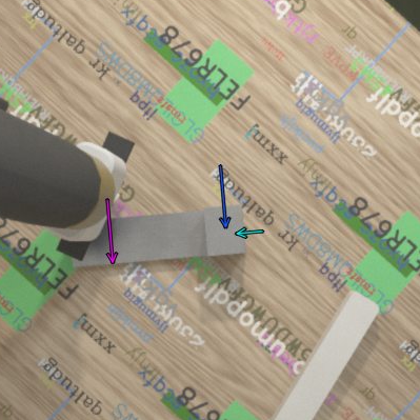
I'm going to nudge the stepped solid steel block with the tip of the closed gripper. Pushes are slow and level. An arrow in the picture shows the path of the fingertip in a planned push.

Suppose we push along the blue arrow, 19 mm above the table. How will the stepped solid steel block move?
It slides, and turns clockwise by about 20° (seen from above).
